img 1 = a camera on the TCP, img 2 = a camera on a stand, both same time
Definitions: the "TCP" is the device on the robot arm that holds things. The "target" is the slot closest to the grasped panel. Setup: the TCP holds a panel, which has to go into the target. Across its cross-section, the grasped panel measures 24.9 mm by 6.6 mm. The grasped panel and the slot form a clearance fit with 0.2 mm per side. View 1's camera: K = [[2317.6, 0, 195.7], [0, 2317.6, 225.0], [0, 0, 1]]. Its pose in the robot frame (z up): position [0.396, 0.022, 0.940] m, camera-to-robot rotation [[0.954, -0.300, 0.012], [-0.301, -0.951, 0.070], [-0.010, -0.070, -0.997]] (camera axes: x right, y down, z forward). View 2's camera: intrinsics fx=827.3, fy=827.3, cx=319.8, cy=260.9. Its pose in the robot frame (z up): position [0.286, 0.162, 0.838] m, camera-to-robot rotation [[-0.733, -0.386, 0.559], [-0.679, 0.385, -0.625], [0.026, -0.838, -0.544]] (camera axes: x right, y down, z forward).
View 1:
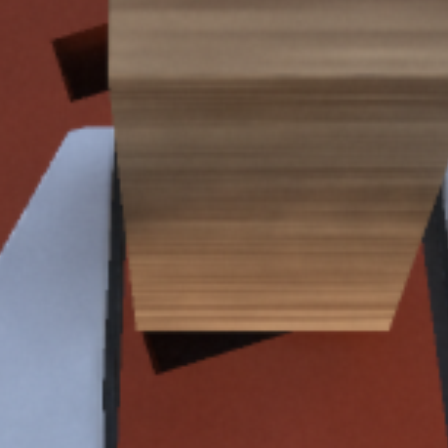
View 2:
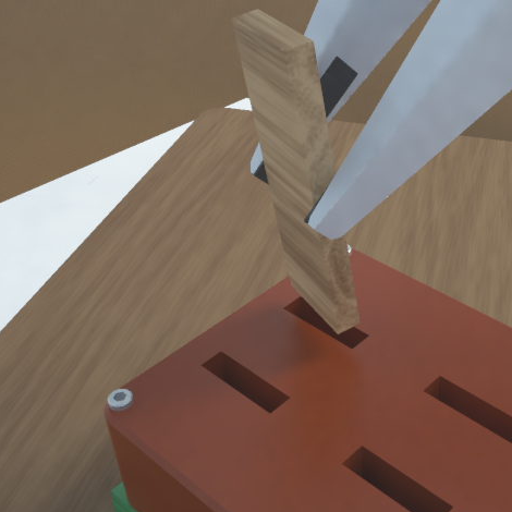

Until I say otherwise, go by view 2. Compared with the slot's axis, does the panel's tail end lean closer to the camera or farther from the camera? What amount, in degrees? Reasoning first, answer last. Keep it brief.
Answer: If it were straight, the panel would be seen about 50° from end-on
It's seen about 49° from end-on
Its tail end leans 50 - 49 = 1° closer to the camera, so its tip points farther from the camera
Final answer: 1° closer
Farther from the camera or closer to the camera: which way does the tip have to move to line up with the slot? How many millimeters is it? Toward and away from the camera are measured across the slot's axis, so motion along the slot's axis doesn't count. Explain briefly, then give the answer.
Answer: Tip at (324, 304), slot at (325, 321)
Gap along the axis ≈ 6.2 mm
Pushed straight in, it lands at (325, 321)
Its miss has a component of 0.1 px closer to the camera
Scale that way ≈ 2.44 px/mm
Offset = 0.1 / 2.44 = 0.0 mm
Final answer: 0.0 mm
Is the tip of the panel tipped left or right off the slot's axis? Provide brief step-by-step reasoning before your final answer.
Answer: Tip at (324, 304)
50 mm back along its center line: (292, 140)
If it were straight, that would be at (318, 135)
The difference has a component of 26.0 px left
At about 4.39 px/mm, that's 26.0 / 4.39 = 5.9 mm
Its tail end leans asin(5.9 / 50) = 7° that way, so its tip points right
Final answer: Right
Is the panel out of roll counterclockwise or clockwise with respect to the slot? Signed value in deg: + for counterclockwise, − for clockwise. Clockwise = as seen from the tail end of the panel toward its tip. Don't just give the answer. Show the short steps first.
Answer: Across its tip, its midline runs from (313, 309) to (335, 298)
Matched to the slot, that would run from (316, 311) to (332, 297)
So it's rolled about 17° clockwise
Final answer: -17
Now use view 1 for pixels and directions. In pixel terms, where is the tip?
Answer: (262, 298)
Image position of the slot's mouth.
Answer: (263, 305)
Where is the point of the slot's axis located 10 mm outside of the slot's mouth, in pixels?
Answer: (262, 293)
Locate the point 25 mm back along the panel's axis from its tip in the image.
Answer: (269, 232)
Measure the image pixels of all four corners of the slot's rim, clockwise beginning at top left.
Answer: (134, 310), (370, 236), (391, 300), (155, 375)
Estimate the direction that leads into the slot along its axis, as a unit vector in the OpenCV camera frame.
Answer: [0.04, 0.15, 0.99]
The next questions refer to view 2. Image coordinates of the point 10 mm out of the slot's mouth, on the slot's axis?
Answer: (324, 292)
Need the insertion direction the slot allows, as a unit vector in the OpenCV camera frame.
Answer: [0.03, 0.80, 0.60]
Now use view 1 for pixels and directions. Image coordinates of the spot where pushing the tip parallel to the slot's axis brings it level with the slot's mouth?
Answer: (262, 305)
